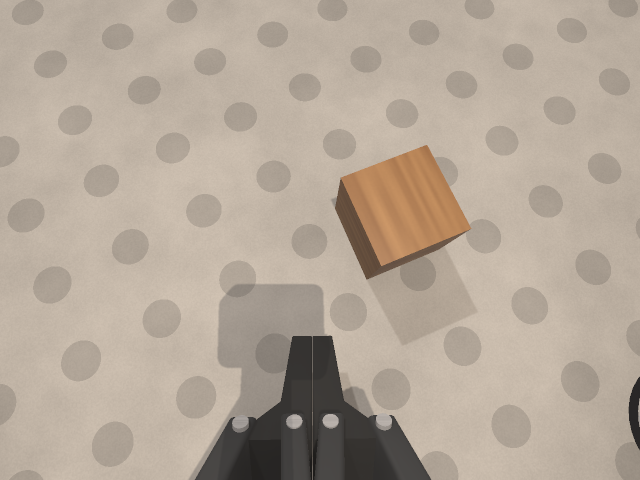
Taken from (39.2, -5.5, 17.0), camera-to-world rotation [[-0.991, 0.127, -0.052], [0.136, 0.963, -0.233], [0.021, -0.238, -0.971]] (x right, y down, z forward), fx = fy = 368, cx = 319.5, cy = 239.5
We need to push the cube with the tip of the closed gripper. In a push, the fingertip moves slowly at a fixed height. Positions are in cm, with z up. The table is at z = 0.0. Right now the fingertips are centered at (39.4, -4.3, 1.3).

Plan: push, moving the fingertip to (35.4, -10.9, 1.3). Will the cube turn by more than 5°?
Yes
